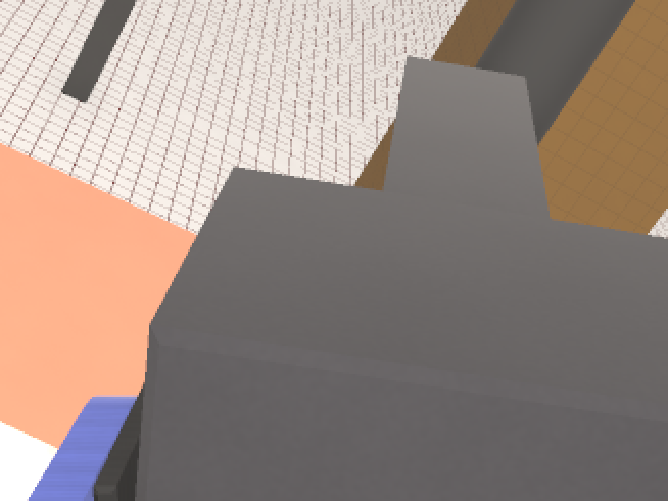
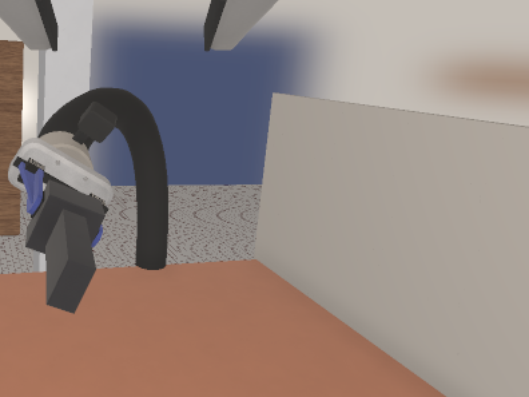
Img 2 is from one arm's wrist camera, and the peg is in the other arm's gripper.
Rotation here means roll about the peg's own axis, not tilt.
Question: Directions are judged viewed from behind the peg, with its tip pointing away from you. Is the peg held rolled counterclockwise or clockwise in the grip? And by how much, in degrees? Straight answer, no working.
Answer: clockwise, 8°
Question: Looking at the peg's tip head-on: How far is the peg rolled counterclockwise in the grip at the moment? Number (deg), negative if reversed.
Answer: 8
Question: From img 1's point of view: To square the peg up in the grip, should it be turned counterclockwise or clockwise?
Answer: counterclockwise
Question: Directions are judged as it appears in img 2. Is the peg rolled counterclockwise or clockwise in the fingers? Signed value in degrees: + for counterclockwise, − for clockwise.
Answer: 8
